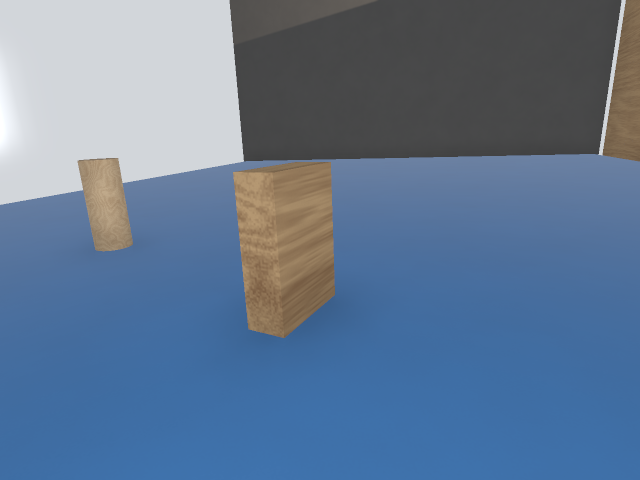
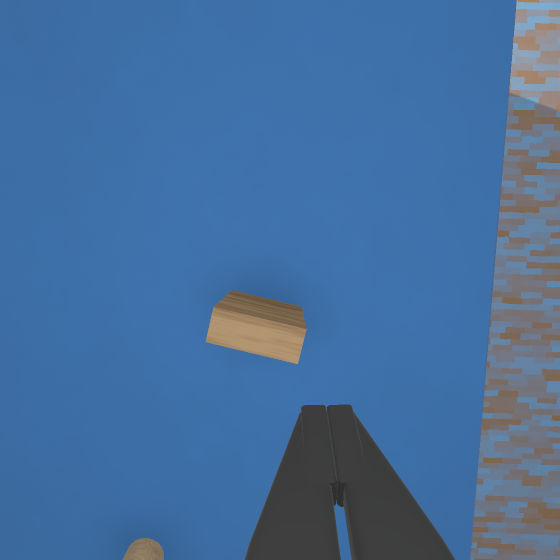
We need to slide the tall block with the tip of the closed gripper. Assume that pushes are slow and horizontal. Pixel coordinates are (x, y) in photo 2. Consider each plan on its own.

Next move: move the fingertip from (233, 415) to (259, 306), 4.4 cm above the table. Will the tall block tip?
Yes.

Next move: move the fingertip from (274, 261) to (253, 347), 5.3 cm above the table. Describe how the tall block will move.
It starts to tip over.
